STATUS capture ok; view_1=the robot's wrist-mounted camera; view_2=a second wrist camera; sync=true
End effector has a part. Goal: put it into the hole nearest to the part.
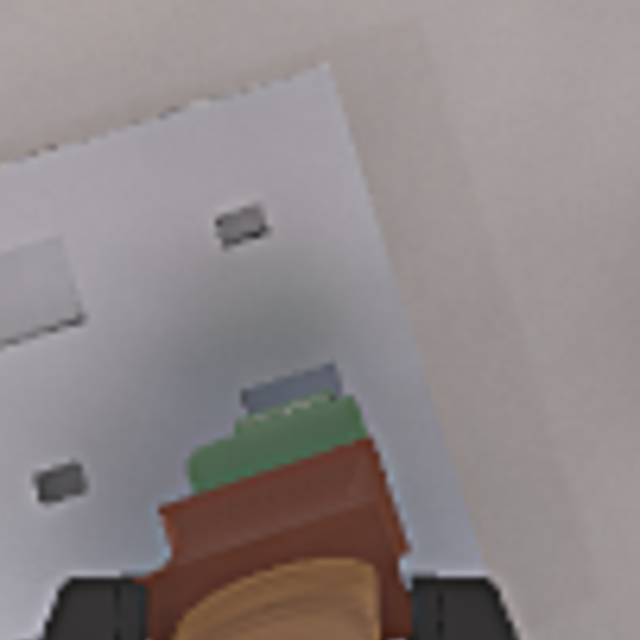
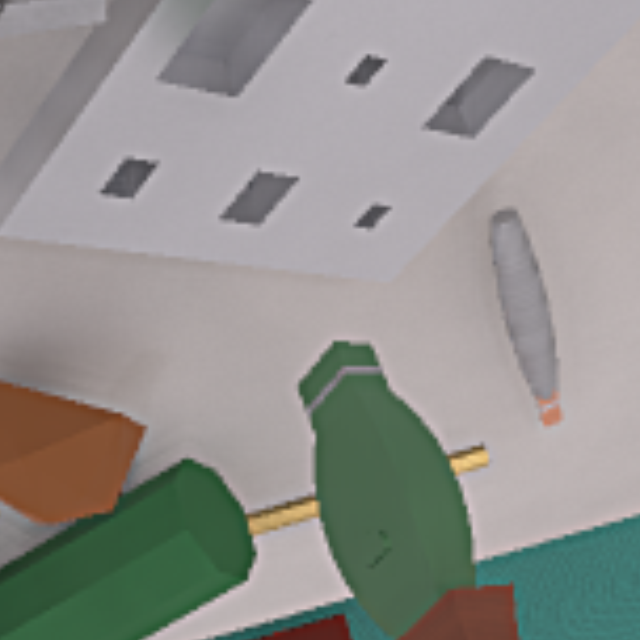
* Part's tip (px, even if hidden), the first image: (293, 432)
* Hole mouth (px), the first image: (297, 408)
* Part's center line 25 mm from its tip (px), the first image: (286, 502)
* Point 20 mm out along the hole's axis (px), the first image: (301, 451)
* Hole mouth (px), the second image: (258, 198)
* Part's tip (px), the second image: (333, 363)
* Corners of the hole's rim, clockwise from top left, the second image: (257, 170), (299, 178), (259, 225), (217, 219)
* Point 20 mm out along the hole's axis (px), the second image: (306, 334)
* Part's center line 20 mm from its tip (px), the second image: (394, 516)
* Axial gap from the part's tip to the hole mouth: 23.8 mm
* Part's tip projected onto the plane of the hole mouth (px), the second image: (275, 201)
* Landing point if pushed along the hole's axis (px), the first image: (289, 383)

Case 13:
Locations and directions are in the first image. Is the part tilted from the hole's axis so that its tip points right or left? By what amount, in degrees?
2° right

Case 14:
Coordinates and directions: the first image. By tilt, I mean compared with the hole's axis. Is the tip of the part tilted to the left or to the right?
The tip is tilted to the right.

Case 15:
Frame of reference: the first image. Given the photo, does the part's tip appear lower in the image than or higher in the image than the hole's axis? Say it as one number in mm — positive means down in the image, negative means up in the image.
-2.3

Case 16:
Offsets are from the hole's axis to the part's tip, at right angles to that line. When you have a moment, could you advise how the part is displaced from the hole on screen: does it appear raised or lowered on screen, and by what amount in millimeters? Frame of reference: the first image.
Raised, 2.3 mm

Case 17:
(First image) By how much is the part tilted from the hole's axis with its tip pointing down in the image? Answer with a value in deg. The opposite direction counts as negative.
-1
